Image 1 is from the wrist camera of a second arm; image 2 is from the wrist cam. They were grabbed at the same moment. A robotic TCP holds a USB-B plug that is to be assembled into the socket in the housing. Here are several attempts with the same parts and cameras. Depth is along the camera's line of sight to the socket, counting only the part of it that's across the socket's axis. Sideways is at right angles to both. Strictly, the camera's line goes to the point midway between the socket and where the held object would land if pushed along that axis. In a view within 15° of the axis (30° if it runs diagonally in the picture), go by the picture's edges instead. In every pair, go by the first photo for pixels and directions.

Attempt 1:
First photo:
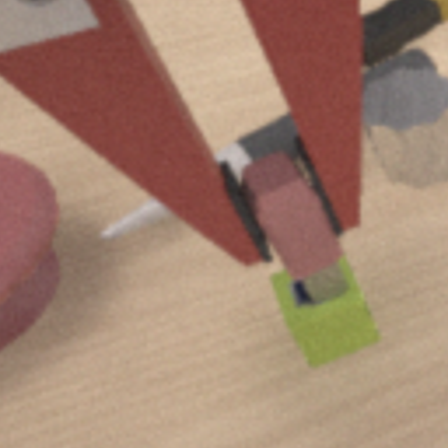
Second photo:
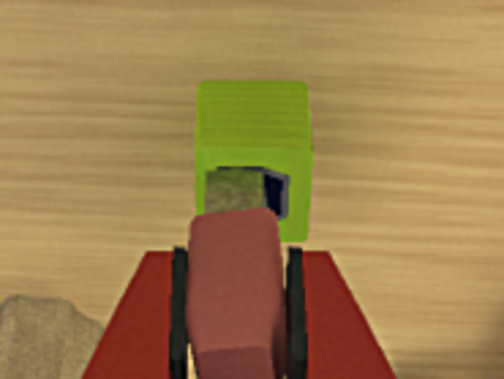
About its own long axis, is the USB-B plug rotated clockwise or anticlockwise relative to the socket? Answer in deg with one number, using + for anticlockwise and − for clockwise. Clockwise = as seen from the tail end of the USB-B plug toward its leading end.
8
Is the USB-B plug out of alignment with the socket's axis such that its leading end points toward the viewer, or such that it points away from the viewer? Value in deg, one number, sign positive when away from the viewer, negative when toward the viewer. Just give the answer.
4
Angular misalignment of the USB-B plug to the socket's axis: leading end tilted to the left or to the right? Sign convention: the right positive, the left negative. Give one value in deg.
0
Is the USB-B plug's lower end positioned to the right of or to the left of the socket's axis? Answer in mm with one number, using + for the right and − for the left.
2.0
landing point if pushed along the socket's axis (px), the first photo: x=326, y=286

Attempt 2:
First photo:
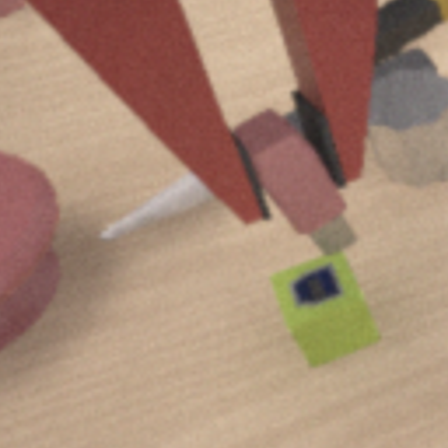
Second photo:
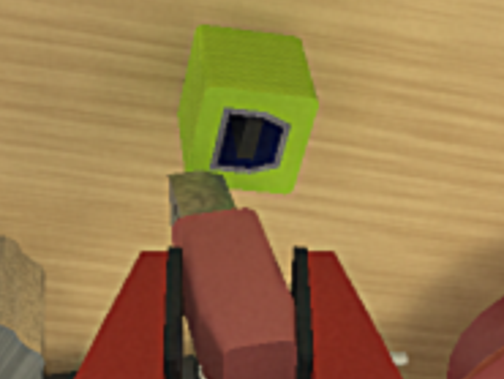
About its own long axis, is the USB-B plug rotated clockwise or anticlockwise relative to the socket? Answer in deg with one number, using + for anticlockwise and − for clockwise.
12
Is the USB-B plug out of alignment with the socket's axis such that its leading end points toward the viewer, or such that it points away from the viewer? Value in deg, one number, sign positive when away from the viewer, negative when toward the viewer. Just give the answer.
6
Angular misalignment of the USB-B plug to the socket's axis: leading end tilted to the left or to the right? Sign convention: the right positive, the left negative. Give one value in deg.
6
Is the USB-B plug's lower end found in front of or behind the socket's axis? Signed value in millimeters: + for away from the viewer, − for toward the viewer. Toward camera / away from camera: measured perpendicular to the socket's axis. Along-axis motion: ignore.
4.4
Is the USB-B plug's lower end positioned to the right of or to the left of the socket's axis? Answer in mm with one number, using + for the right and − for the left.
7.4
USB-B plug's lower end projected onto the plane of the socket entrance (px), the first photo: x=343, y=259

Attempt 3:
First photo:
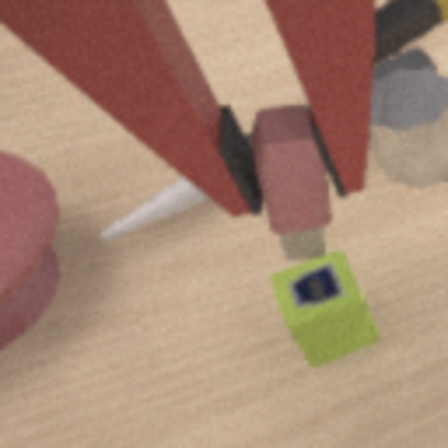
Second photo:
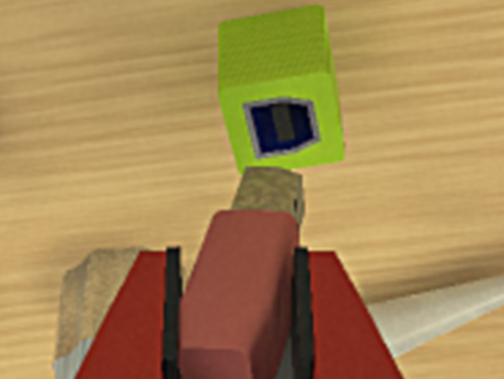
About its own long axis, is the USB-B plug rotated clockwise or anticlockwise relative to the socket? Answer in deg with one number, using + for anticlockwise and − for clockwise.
-4
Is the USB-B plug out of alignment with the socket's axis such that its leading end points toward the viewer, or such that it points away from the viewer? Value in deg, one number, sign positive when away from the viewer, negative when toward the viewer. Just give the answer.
10
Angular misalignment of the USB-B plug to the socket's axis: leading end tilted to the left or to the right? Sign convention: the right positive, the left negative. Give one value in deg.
-10
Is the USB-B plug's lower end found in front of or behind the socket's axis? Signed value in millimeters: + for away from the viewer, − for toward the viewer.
0.4
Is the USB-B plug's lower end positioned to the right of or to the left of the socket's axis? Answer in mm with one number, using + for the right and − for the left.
1.4
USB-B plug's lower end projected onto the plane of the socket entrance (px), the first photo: x=321, y=282

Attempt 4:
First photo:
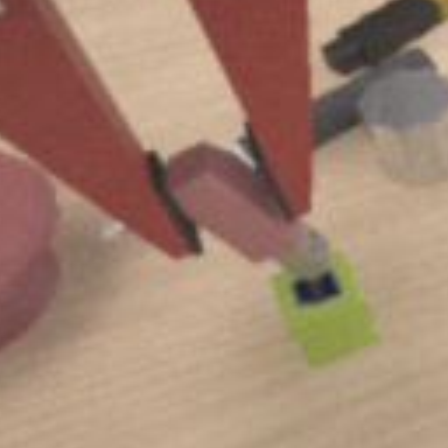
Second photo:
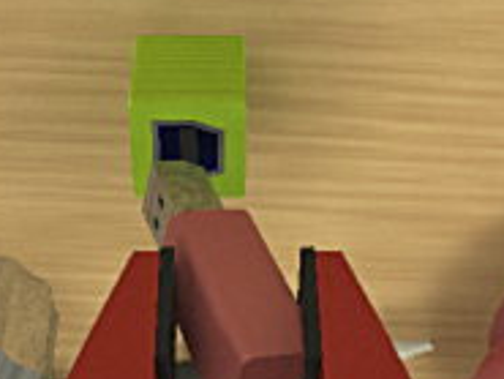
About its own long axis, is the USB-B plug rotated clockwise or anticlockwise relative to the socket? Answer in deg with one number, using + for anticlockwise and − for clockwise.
-13
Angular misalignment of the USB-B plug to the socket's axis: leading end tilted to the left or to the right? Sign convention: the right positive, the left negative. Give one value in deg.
19
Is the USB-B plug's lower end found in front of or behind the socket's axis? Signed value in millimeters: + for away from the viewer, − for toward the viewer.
0.7
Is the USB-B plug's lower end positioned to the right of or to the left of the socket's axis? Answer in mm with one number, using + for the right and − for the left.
2.1
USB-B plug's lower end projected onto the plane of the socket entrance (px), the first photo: x=324, y=280

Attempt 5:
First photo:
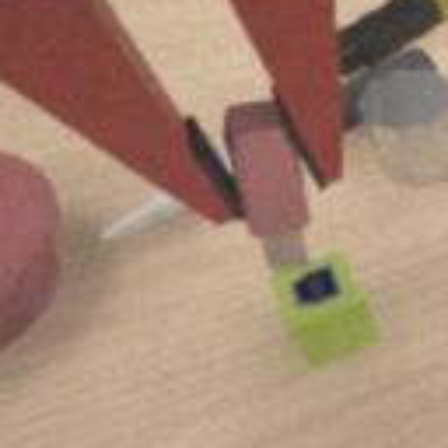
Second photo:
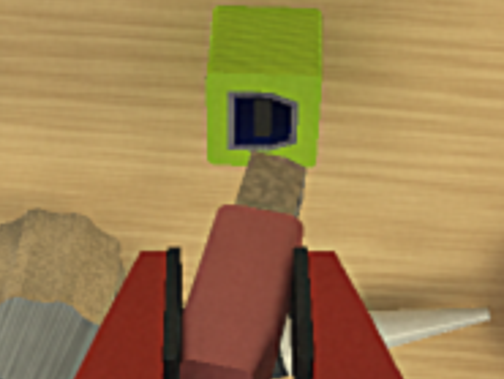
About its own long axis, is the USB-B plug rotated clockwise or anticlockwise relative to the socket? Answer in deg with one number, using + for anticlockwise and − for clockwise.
-2
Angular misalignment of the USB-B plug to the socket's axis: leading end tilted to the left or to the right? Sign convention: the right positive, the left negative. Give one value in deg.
-10
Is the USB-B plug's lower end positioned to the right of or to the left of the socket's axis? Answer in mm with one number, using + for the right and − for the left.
-2.3
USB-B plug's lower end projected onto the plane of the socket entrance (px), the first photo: x=304, y=291
